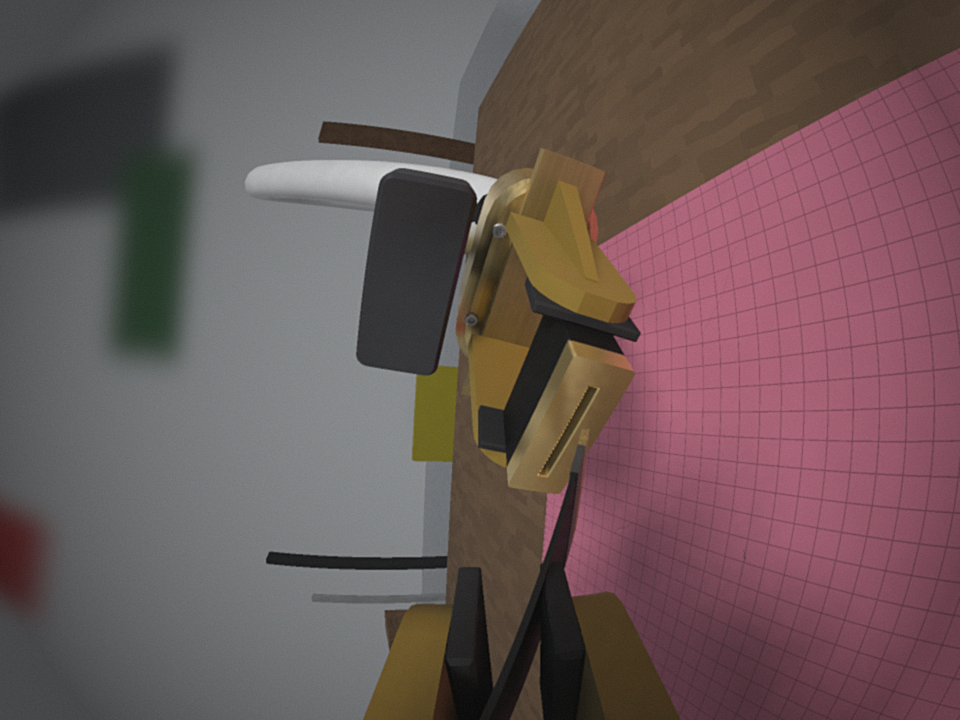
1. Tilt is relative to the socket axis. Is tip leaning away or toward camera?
away
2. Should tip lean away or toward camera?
toward
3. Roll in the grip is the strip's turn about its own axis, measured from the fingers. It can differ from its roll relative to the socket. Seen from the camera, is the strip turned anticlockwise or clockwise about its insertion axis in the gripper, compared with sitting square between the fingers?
Clockwise
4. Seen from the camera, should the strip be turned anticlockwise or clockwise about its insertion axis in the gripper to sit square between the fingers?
Anticlockwise
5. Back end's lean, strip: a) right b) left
b
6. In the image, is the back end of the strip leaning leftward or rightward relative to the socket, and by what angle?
Leftward, 19°
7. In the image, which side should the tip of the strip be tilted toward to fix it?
Left
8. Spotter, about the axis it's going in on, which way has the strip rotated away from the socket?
Counterclockwise
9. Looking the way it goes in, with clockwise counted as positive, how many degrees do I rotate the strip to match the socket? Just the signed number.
+21
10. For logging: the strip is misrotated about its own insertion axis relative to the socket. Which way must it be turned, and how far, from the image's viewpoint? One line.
clockwise 21 degrees
